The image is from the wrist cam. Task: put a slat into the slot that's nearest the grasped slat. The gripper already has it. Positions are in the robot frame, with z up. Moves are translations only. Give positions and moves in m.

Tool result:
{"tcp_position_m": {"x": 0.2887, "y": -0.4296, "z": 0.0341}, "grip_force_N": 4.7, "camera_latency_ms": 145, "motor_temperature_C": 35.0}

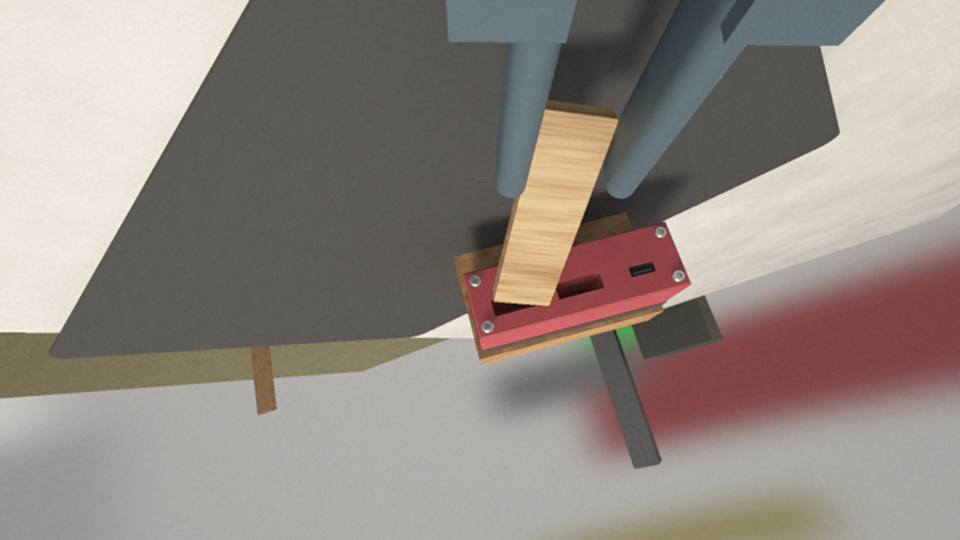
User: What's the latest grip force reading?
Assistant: 4.7 N
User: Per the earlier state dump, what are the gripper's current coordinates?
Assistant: {"x": 0.2887, "y": -0.4296, "z": 0.0341}
